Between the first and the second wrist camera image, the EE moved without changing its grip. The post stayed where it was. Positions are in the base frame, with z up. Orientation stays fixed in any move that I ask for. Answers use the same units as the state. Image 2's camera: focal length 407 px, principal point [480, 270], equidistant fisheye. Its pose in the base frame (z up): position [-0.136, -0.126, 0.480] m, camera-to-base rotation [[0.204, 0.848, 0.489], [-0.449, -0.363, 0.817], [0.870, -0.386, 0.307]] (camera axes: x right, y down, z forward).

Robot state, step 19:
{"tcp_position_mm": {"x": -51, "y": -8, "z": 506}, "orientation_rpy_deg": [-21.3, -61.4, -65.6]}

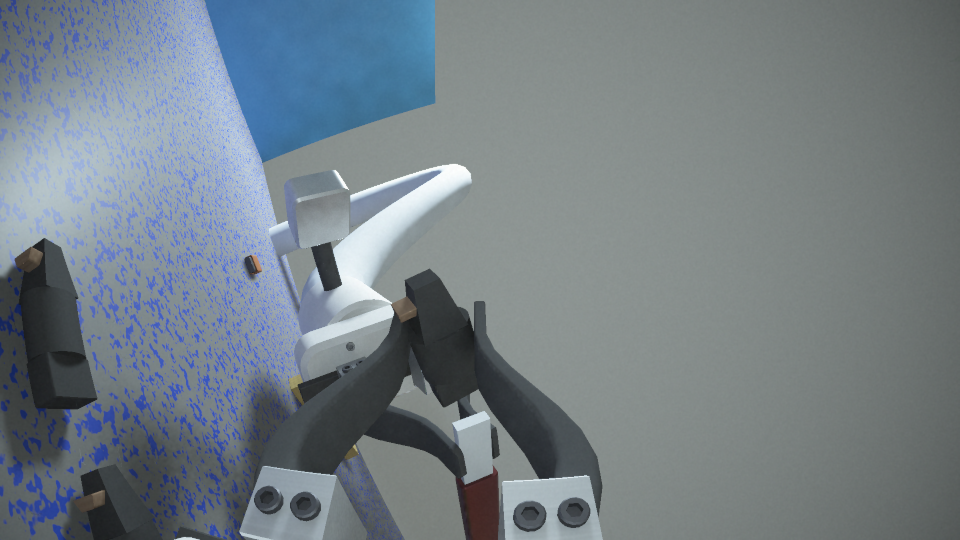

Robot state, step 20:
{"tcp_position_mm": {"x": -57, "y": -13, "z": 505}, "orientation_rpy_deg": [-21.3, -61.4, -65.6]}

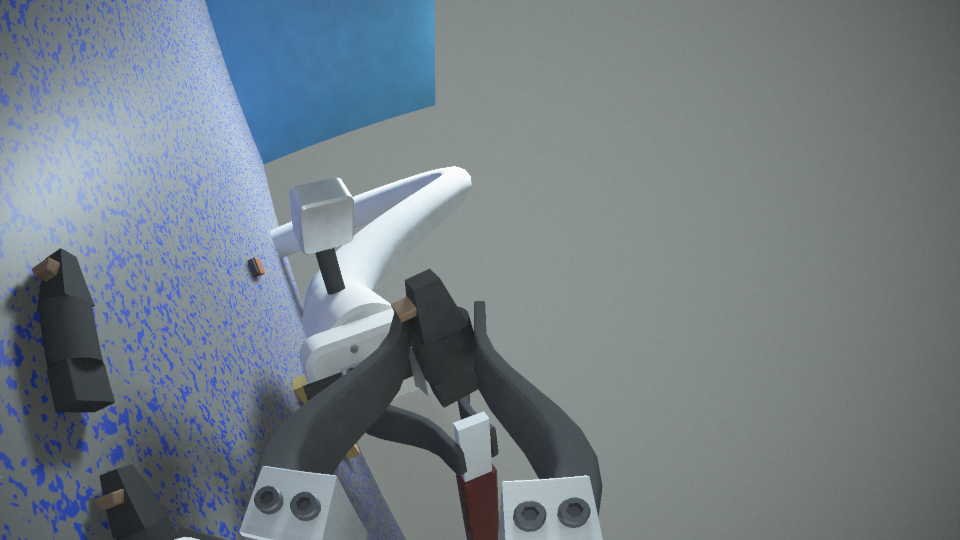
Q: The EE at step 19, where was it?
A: {"x": -51, "y": -8, "z": 506}

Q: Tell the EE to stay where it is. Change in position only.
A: {"x": 0, "y": 0, "z": 0}
